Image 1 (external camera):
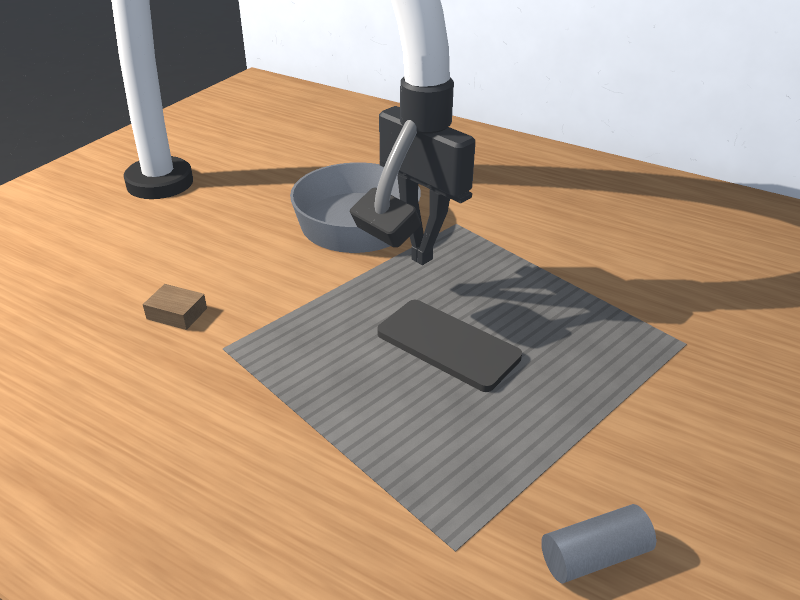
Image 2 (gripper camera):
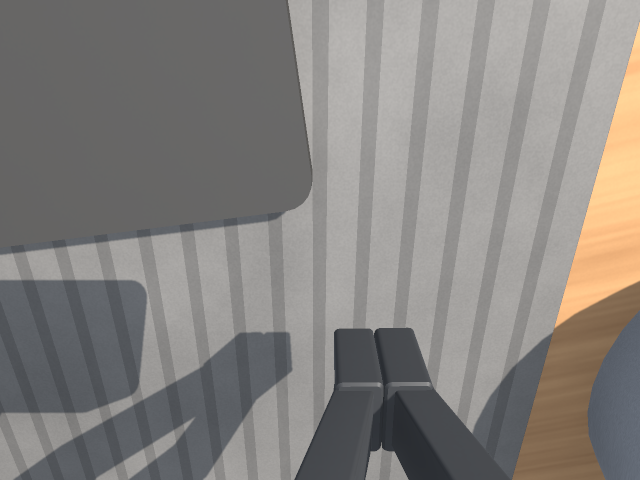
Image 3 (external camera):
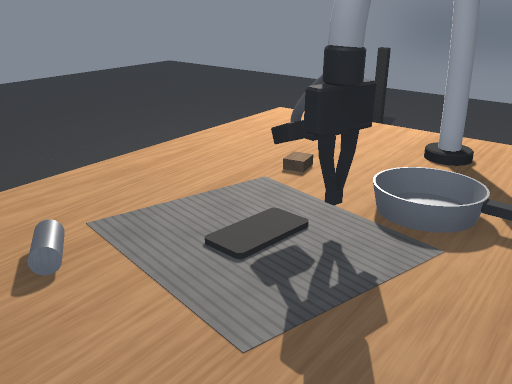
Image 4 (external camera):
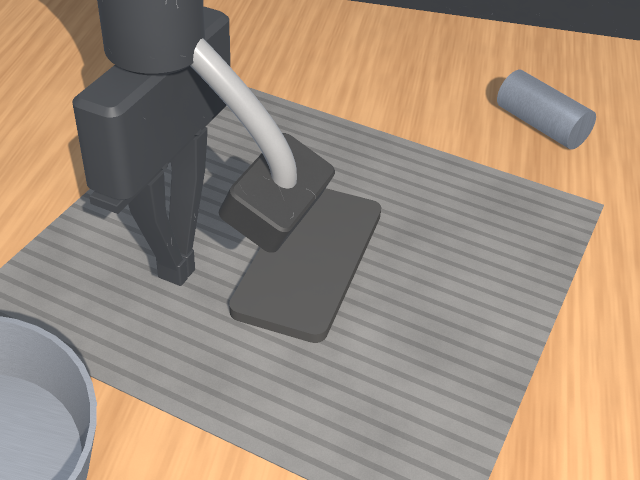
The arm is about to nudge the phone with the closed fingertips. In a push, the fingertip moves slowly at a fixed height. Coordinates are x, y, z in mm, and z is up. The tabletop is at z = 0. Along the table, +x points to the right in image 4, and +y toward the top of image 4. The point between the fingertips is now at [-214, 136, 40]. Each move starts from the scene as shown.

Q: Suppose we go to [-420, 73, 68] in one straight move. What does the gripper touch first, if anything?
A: Nothing

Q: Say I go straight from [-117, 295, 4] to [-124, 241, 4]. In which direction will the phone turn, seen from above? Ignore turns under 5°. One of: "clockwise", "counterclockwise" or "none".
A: none

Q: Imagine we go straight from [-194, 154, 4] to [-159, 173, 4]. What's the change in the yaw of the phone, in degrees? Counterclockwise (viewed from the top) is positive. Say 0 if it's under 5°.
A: 12

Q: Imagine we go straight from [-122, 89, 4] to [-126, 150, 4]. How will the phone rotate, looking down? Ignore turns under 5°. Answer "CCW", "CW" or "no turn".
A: no turn

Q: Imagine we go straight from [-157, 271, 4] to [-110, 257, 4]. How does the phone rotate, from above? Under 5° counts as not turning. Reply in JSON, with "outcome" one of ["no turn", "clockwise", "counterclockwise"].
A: {"outcome": "clockwise"}

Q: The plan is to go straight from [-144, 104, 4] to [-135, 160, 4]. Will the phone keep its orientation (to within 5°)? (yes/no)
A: yes

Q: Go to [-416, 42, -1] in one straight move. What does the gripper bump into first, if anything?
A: The pan

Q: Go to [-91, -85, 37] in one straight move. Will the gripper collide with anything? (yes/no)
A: no
